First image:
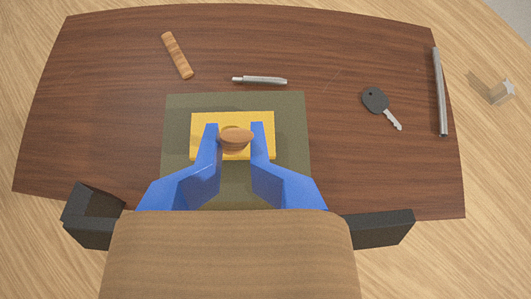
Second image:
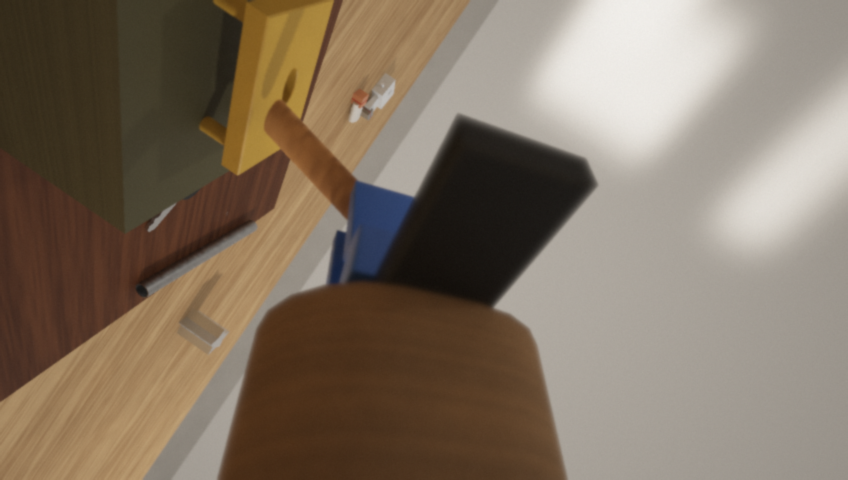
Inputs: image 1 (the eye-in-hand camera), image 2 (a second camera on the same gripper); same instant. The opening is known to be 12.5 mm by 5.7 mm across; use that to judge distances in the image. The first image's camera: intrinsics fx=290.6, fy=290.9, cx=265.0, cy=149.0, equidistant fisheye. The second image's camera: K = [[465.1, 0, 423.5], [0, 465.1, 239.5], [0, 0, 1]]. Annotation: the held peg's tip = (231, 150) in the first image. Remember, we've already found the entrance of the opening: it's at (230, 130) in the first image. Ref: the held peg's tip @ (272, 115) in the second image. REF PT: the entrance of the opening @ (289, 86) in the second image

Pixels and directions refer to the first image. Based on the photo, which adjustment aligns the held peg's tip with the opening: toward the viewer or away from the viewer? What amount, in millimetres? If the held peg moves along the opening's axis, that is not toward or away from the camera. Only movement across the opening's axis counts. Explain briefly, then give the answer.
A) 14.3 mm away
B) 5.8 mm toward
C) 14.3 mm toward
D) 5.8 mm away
The first image: leading end at (231, 150), opening at (230, 130)
The second image: leading end at (272, 115), opening at (289, 86)
Let g be the gap along the axis, d the offset away from the first image's camera, and s the offset to the right in the first image
s ≈ -2.1 mm
In the first image it looks -11.4 mm out along the axis: 0.36 g + 0.93 d + 0.01 s = -11.4
In the second image it looks 0.1 mm out along the axis: 0.91 g + 0.28 d + 0.31 s = 0.1
Solving: g = 5.2 mm, d = -14.3 mm
=> A
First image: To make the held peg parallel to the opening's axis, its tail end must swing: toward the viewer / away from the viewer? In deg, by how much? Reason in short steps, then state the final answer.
Leading end at (231, 150)
50 mm back along its center line: (235, 140)
If it were straight, that would be at (222, 114)
The difference has a component of 26.4 px toward the viewer
At about 2.3 px/mm, that's 26.4 / 2.3 = 11.5 mm
Its tail end leans asin(11.5 / 50) = 13° that way, so its leading end points away from the viewer
=> away, 13°
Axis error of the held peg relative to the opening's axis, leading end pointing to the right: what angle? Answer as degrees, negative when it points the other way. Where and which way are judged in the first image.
-3
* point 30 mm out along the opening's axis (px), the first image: (226, 108)
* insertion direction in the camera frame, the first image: [-0.04, 0.29, 0.96]
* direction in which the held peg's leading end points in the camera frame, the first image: [-0.14, 0.08, 0.99]
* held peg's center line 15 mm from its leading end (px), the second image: (308, 153)
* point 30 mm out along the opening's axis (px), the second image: (373, 142)
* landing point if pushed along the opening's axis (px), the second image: (257, 105)
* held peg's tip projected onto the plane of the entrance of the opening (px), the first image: (232, 152)
